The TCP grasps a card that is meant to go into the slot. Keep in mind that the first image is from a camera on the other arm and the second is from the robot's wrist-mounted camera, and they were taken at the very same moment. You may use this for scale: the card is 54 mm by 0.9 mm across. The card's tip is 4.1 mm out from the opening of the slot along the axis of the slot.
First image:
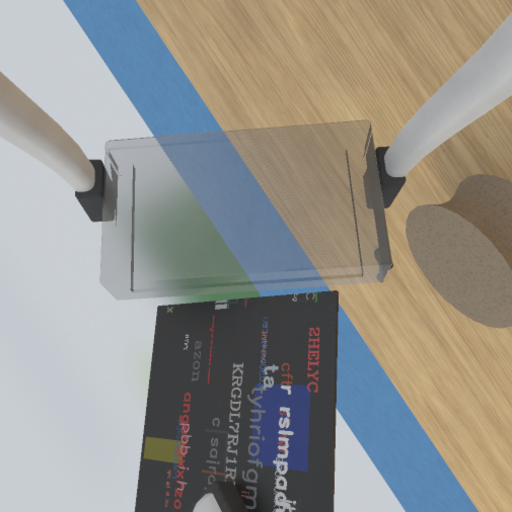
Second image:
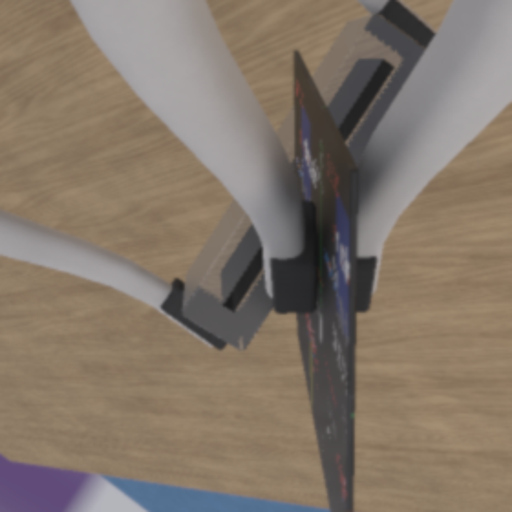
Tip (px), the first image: (237, 299)
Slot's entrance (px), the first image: (246, 283)
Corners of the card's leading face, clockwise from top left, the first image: (161, 305), (330, 290), (333, 291), (163, 305)
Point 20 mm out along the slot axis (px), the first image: (251, 366)
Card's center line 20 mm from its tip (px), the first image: (231, 385)
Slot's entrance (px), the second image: (306, 189)
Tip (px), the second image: (297, 199)
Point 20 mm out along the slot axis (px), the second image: (316, 202)
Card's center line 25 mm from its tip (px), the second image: (308, 240)
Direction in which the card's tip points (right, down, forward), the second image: [-0.09, -0.44, 0.89]
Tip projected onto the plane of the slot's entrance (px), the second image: (295, 196)
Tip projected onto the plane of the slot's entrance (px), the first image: (236, 282)
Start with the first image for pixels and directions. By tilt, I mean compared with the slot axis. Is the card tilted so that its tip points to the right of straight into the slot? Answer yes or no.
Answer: yes
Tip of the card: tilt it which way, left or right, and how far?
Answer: 7.0° to the left
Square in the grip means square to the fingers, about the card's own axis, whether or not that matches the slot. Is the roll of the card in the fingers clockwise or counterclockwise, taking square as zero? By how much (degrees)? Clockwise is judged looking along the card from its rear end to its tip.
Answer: 0.3° clockwise
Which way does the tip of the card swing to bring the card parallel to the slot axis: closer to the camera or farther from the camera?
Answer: Farther
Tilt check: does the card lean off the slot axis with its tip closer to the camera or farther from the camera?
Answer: Closer
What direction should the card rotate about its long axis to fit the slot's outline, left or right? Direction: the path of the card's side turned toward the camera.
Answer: Right
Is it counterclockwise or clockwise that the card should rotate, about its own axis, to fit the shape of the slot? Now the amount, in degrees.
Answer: 34.9° clockwise
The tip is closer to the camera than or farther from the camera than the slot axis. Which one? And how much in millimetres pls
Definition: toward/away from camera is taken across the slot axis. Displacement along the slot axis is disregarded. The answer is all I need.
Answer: 0.9 mm closer
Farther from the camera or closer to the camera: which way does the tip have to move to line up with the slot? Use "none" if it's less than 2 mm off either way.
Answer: none
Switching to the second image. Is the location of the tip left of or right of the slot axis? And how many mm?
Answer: 2.1 mm left
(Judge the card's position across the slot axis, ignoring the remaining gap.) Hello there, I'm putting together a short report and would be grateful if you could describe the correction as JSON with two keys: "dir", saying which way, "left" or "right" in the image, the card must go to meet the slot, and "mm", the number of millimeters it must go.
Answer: {"dir": "right", "mm": 2.1}
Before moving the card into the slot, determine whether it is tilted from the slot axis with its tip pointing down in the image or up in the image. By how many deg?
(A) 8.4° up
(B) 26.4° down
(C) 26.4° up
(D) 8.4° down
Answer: A
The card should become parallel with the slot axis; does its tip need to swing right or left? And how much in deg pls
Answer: 0.5° left
